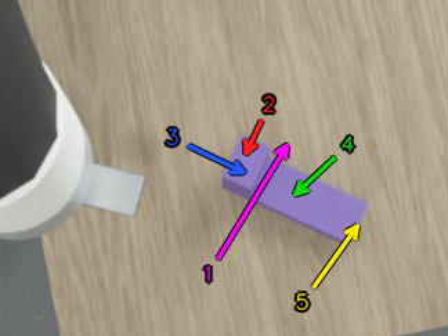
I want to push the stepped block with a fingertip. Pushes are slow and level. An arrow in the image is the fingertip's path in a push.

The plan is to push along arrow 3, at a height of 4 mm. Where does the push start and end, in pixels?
From [189, 146] to [243, 172]

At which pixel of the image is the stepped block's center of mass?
[278, 186]

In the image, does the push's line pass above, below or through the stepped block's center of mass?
Through it

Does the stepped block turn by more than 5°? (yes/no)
no
